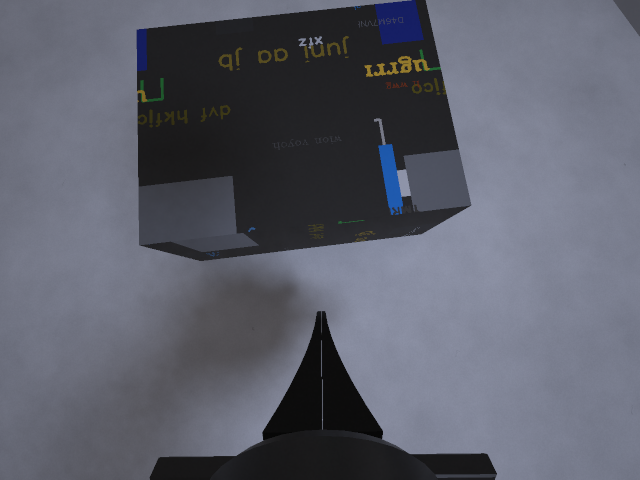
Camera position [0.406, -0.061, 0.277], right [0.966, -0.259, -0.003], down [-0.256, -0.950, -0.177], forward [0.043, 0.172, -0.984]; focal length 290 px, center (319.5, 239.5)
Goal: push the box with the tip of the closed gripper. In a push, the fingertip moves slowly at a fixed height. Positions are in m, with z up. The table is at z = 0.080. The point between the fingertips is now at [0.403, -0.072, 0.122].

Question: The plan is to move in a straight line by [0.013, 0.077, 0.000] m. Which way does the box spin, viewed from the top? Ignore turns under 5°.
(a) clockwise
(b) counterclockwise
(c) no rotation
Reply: c

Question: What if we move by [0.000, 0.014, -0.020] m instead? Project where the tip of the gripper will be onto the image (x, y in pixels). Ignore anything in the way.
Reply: [315, 289]

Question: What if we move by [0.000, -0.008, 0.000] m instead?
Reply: [325, 331]

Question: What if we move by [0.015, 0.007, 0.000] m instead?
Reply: [344, 295]

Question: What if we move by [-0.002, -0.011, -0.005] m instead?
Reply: [322, 336]

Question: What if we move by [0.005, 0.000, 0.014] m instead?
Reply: [331, 314]

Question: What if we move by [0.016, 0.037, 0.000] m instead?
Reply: [331, 239]

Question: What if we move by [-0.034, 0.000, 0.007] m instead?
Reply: [255, 334]
